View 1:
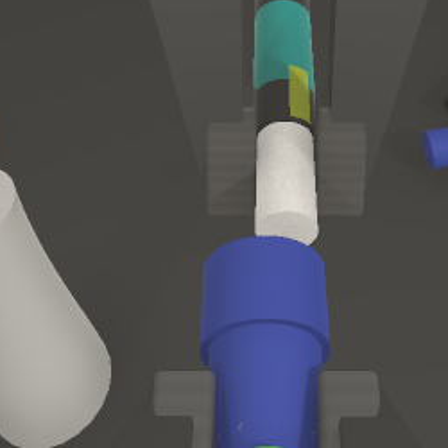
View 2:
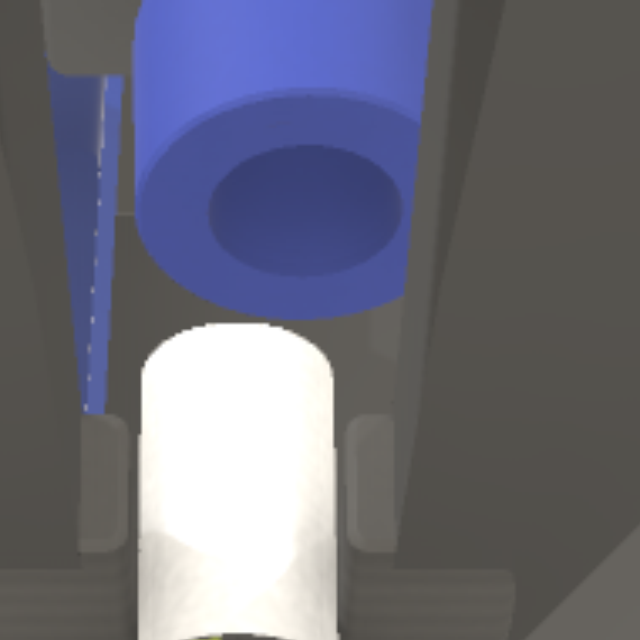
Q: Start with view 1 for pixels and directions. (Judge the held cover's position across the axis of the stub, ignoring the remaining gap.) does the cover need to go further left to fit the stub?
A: no
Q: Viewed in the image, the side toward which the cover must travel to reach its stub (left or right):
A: Right
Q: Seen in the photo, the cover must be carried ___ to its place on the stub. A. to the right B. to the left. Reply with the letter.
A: A
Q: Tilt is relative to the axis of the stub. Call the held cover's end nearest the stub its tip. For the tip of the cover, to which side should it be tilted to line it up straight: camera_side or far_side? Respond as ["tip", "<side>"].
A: ["tip", "far_side"]
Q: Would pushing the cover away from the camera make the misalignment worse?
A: No
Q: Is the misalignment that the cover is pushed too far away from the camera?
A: No
